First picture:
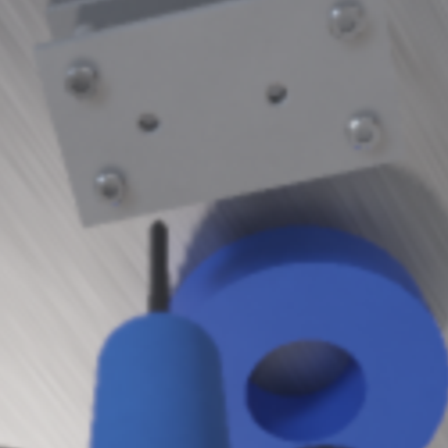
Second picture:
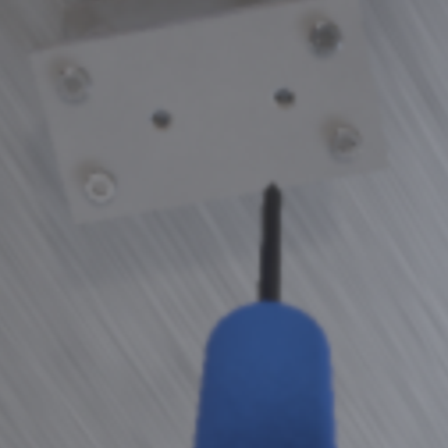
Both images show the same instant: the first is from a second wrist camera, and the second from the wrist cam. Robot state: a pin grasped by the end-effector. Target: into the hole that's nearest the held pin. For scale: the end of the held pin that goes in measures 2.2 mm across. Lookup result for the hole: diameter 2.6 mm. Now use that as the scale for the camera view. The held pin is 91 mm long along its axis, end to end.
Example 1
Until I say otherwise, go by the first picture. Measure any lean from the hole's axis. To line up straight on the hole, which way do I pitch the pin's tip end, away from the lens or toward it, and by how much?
Toward the lens, 2°

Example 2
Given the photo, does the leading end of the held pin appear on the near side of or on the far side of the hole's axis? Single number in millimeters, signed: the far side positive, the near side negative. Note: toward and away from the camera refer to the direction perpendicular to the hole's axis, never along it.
+0.9

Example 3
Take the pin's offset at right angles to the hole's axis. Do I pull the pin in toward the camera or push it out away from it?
Pull it in toward the camera, 0.9 mm.
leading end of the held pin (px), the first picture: [158, 219]
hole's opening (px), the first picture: [149, 123]
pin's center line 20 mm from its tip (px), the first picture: [158, 294]
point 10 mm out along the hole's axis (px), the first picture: [150, 148]
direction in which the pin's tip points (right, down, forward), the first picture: [0.00, -0.41, 0.91]
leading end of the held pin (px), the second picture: [272, 182]
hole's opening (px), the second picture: [283, 98]
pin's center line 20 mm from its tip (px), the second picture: [270, 270]
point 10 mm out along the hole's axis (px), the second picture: [282, 122]
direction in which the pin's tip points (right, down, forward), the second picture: [0.00, -0.28, 0.96]
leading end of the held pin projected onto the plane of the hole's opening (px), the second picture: [278, 92]
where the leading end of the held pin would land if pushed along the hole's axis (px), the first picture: [155, 129]

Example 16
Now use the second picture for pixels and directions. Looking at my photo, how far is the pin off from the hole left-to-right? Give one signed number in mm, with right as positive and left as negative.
-0.8 mm

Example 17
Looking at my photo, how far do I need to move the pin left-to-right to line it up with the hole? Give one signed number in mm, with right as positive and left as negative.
+0.8 mm
